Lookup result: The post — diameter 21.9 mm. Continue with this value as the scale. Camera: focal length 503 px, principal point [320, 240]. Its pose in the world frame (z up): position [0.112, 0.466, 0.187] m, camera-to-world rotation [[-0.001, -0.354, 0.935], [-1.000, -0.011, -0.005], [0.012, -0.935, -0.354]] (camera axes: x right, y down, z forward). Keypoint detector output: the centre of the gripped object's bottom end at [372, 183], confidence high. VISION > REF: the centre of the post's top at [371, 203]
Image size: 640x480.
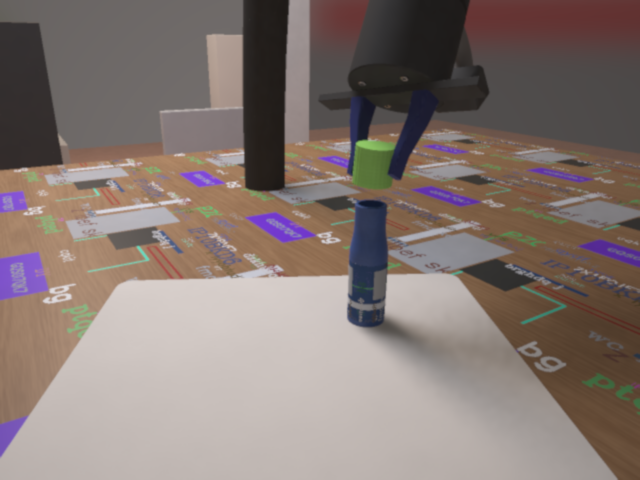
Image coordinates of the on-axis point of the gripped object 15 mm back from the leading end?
[374, 161]

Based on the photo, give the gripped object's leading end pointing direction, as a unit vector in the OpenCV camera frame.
[-0.07, 0.91, 0.41]

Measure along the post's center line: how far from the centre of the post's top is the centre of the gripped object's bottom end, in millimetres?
14.5 mm

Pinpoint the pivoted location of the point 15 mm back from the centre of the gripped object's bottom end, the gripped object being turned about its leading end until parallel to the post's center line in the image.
[373, 160]

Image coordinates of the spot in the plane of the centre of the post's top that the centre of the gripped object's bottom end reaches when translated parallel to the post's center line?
[371, 203]

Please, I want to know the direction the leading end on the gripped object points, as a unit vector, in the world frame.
[0.06, 0.06, -1.00]

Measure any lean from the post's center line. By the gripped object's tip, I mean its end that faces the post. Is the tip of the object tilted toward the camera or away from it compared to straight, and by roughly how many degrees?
Away from the camera, 3.1°

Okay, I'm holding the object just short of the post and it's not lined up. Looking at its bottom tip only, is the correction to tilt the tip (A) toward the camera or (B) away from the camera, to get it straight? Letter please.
A

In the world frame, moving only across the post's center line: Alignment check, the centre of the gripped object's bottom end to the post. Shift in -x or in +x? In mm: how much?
Unclear from this view: somewhere between 3.0 mm -x and 7.0 mm +x. I'd look again from closer, or from another side.

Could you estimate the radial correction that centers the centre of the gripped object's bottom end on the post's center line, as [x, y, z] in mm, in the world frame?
[0.1, -0.2, 0.0]

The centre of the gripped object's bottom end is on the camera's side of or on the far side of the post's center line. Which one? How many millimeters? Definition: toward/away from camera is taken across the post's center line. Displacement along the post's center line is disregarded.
Hard to tell from this view: somewhere between 9.0 mm to the camera's side and 2.0 mm to the far side. A closer look or another angle would help.

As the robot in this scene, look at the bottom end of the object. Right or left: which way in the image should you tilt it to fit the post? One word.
right

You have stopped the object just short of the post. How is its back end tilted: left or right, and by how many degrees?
Right, 3.7°

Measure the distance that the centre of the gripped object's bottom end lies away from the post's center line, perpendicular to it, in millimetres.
0.2
